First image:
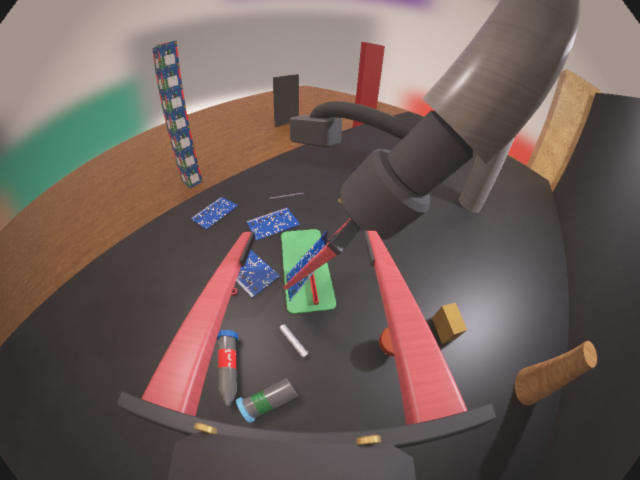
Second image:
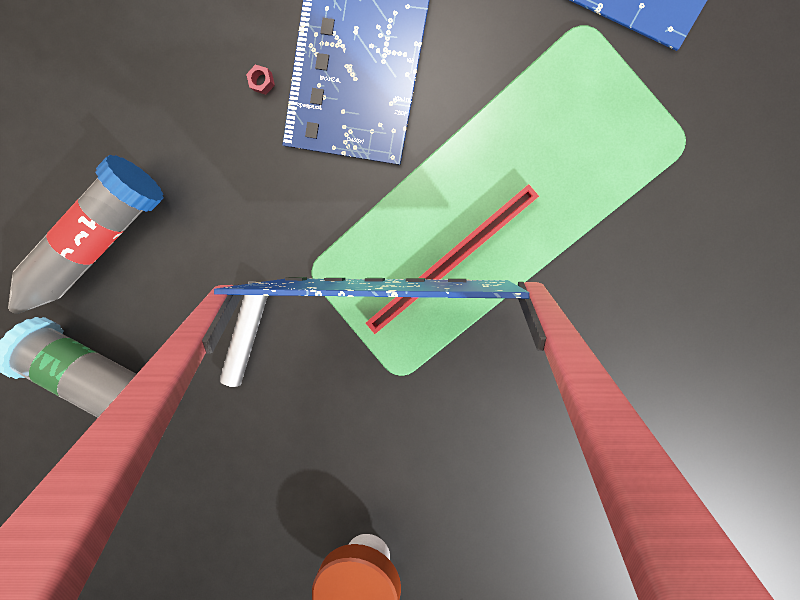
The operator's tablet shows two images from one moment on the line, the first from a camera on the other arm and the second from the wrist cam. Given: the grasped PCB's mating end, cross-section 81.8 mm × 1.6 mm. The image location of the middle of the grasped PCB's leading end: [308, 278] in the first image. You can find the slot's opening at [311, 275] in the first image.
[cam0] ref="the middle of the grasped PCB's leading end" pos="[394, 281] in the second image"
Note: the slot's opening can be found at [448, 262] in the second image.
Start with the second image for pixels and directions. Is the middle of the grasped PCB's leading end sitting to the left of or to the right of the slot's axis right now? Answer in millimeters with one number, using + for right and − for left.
-19.1
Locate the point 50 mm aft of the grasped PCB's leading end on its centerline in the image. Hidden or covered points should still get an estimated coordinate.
[366, 292]
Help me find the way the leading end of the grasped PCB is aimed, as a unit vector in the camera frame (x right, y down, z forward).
[0.13, -0.10, 0.99]
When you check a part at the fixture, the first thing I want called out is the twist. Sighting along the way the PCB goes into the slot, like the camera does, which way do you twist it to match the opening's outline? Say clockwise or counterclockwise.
counterclockwise
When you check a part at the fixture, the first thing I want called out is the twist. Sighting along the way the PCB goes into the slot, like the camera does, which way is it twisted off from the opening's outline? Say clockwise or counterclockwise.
clockwise
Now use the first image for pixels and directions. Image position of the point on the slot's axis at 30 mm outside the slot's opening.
[312, 262]
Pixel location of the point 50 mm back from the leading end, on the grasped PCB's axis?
[308, 252]
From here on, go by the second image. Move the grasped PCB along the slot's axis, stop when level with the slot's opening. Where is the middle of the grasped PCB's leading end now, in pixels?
[402, 277]
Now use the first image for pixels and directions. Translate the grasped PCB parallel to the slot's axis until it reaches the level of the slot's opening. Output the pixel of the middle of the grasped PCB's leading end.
[308, 287]
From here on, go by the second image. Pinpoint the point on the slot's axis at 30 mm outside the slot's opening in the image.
[445, 264]
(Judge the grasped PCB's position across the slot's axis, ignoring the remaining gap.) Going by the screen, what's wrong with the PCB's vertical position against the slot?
It's low
